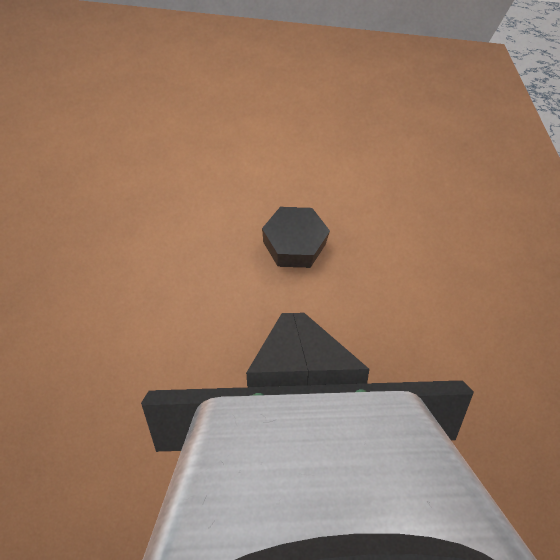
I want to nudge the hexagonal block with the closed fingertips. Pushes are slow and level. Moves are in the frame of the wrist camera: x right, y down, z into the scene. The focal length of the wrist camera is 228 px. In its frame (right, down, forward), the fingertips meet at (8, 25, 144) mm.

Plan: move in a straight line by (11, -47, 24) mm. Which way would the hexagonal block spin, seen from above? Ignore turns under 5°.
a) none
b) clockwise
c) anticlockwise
c

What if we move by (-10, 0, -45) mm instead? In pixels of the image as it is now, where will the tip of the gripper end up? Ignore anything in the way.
(274, 337)
